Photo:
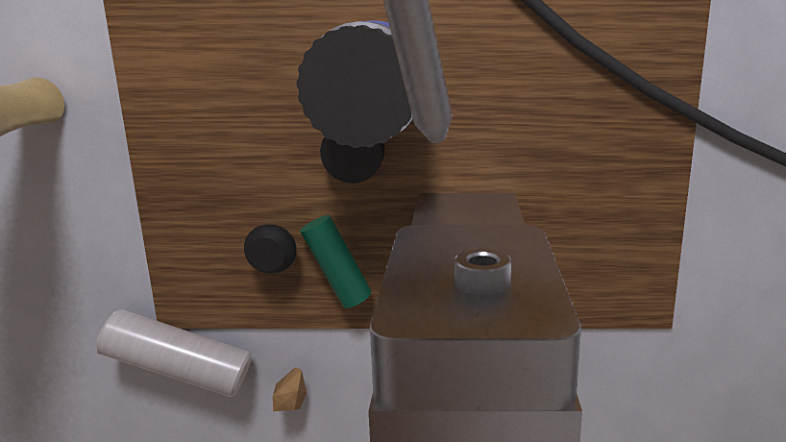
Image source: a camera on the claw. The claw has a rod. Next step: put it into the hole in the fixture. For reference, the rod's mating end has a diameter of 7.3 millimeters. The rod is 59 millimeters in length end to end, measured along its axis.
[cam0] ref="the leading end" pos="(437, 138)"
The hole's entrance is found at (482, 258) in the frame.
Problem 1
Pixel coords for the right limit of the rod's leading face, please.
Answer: (445, 137)
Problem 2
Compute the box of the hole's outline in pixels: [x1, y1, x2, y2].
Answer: [468, 253, 497, 264]
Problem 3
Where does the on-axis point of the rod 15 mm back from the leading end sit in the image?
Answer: (420, 65)
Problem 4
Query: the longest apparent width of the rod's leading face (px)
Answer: 17
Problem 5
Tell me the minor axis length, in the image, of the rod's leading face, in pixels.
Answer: 8
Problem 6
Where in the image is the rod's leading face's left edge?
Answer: (429, 139)
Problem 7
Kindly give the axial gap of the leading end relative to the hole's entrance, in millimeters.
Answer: 38
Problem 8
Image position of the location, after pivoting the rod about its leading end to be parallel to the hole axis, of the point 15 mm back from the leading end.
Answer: (436, 57)
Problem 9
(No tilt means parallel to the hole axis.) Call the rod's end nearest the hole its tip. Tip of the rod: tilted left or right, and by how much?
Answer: Right by 9.9°
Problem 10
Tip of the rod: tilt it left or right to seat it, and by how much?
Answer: Left by 9.9°
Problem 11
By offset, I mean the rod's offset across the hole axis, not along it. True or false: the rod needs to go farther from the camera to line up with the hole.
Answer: True
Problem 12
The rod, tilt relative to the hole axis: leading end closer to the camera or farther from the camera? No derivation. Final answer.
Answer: farther
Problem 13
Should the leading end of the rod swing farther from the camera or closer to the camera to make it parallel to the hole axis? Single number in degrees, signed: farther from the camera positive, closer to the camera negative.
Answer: -18.4
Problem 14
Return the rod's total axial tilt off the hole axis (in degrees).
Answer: 20.9
